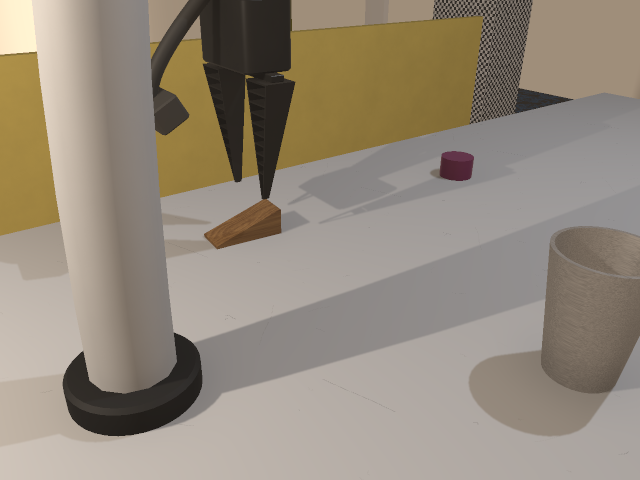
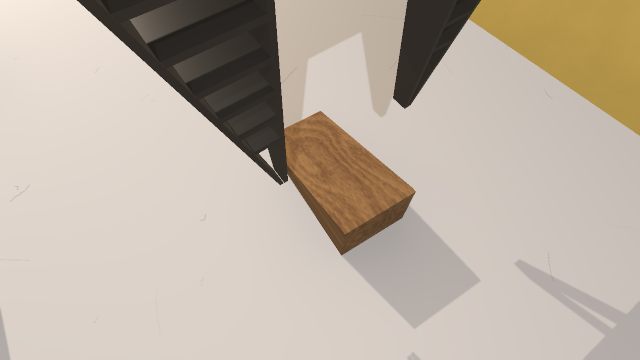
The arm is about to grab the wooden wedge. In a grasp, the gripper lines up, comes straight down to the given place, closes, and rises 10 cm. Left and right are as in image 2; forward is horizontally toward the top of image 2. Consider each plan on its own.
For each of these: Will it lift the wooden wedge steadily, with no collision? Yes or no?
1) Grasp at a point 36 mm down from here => Yes
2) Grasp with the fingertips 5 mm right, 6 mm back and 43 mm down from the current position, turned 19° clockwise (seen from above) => Yes
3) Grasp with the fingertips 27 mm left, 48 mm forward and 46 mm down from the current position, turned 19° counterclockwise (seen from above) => No
